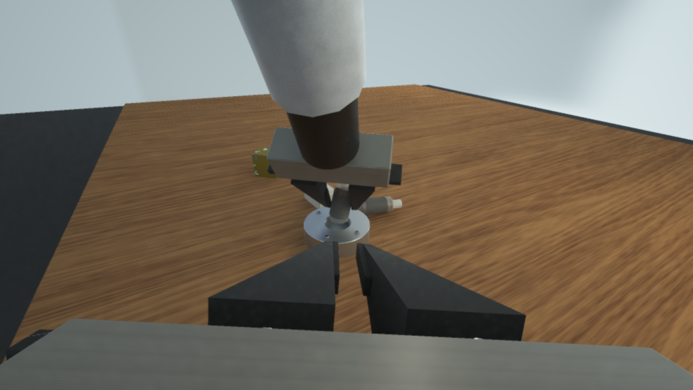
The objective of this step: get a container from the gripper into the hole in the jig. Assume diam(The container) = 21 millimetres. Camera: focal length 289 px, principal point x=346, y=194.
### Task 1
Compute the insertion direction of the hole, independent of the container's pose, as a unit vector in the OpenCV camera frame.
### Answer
[-0.02, 0.87, 0.49]
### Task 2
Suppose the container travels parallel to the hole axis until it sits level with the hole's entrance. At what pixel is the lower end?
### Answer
x=337, y=221
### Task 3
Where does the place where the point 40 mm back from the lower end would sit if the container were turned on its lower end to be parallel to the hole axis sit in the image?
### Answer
x=338, y=186
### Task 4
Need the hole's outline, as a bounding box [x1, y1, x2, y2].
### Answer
[325, 215, 349, 229]
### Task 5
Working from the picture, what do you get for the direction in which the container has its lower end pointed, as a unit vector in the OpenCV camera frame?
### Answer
[-0.20, 0.89, 0.41]
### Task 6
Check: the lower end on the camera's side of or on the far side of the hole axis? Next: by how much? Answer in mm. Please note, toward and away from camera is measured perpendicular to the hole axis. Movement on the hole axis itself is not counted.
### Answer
Far side, 2 mm
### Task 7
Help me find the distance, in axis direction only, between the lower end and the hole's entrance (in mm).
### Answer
2 mm
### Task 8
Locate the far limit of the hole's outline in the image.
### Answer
x=337, y=215
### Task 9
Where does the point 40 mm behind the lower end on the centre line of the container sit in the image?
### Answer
x=345, y=186
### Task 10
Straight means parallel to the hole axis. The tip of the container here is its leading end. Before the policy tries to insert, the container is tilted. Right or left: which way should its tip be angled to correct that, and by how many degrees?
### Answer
Right, 10.0 degrees
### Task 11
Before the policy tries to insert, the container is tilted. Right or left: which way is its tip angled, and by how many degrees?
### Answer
Left, 10.0 degrees
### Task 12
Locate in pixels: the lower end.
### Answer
x=337, y=219
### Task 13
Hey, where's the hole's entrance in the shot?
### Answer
x=337, y=222
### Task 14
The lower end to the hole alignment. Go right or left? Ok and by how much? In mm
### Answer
0 mm
